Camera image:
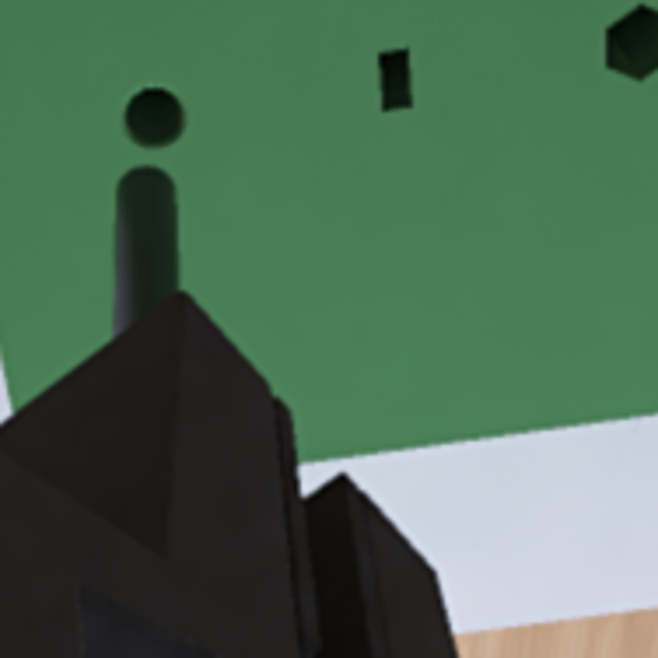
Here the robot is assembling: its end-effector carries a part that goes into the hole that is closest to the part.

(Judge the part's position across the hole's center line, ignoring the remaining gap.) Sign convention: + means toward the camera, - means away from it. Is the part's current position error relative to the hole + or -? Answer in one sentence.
The error is +.
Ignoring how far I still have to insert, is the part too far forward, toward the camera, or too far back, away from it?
It's too far forward.
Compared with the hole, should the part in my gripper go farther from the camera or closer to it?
It should go farther from the camera.
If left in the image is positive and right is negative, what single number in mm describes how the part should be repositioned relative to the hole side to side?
-1.0 mm
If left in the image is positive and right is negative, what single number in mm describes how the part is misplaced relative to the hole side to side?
+1.0 mm
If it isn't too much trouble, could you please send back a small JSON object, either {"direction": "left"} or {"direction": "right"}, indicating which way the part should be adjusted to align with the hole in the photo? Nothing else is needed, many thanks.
{"direction": "right"}
